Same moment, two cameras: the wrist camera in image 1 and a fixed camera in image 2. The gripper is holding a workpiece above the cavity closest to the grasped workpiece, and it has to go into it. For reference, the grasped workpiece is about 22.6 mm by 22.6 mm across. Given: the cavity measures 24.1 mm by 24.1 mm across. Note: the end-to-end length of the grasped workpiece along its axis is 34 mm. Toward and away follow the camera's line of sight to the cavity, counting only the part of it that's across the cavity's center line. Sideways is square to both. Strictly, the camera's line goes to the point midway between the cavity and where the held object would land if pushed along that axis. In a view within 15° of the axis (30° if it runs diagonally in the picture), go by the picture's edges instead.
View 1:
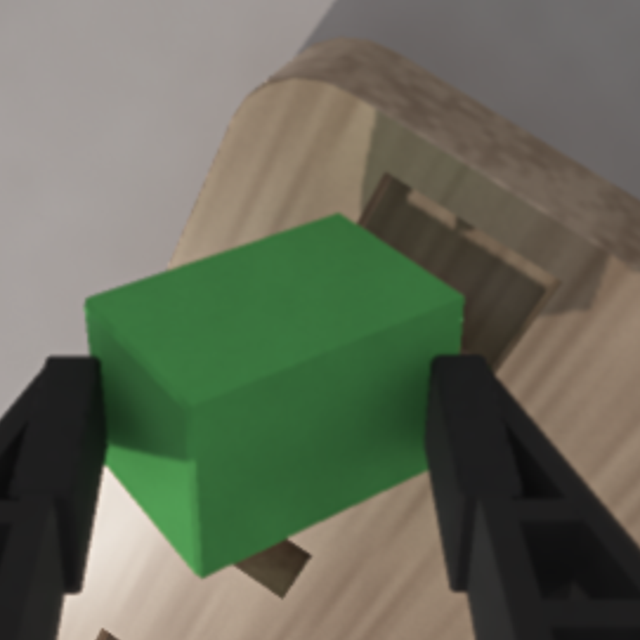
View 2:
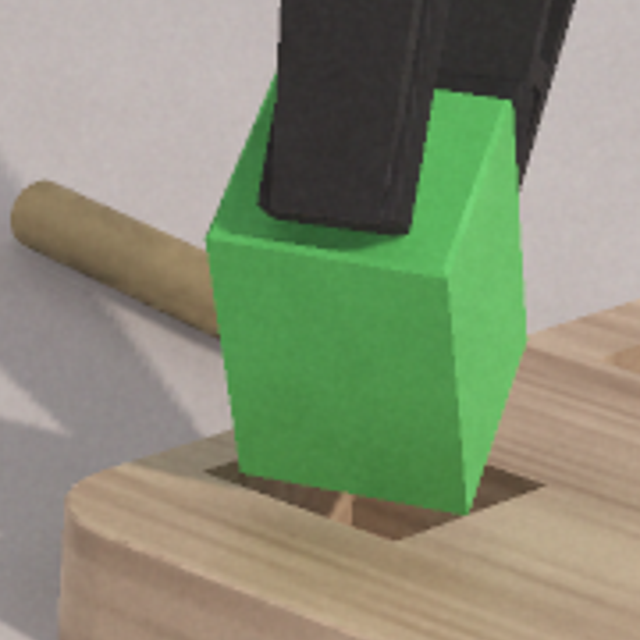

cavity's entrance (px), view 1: (427, 297)
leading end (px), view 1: (397, 332)
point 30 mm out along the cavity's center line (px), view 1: (333, 438)
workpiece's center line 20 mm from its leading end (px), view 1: (254, 390)
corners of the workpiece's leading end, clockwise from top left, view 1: (345, 216), (464, 297), (451, 452), (342, 362)
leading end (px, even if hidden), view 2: (385, 409)
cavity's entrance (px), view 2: (375, 478)
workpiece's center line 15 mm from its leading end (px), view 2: (374, 306)
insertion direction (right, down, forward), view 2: [-0.05, 0.97, 0.25]
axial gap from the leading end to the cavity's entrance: 7.6 mm
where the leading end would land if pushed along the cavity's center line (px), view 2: (380, 483)
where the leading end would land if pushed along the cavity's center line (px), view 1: (418, 301)

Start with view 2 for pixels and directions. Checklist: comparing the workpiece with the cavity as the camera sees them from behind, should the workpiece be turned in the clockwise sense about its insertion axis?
Yes

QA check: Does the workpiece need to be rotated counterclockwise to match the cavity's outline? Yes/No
No

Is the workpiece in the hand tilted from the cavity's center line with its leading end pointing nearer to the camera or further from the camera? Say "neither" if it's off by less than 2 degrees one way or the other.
further

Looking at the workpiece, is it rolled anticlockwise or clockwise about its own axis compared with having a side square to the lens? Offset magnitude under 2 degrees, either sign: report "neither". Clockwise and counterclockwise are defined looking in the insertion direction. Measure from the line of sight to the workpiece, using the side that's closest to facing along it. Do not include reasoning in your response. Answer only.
clockwise

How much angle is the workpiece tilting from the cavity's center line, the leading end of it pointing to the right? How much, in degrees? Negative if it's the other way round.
7

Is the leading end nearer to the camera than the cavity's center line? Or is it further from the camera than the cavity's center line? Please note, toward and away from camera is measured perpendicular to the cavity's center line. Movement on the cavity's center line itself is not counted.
nearer

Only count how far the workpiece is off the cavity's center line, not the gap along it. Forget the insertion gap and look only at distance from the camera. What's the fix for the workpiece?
Move it away from the camera.
